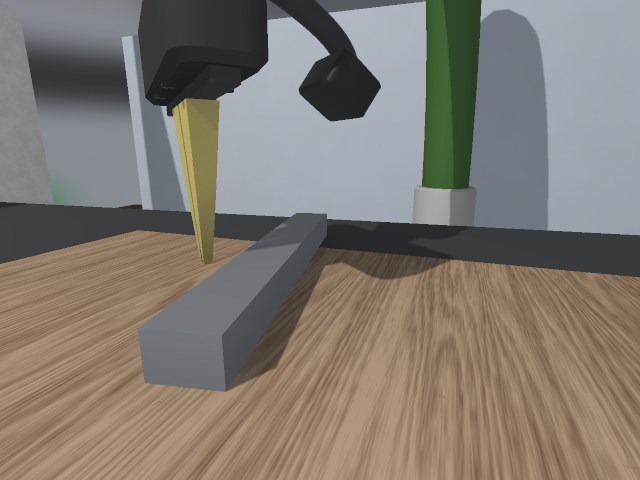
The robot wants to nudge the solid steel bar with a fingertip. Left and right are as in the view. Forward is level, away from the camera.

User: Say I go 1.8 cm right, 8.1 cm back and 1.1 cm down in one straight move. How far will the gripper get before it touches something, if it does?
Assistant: About 3.3 cm
